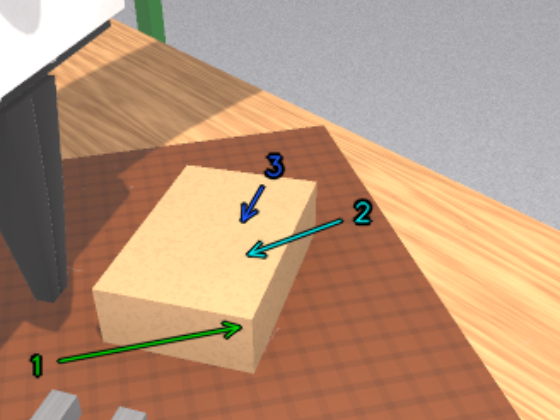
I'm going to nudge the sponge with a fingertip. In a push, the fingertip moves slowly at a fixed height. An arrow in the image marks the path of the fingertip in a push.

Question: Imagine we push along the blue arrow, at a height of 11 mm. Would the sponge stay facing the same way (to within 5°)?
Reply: Yes

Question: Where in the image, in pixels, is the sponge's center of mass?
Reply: (216, 256)

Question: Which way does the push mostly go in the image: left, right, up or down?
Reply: down

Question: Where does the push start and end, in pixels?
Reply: From (262, 186) to (243, 219)
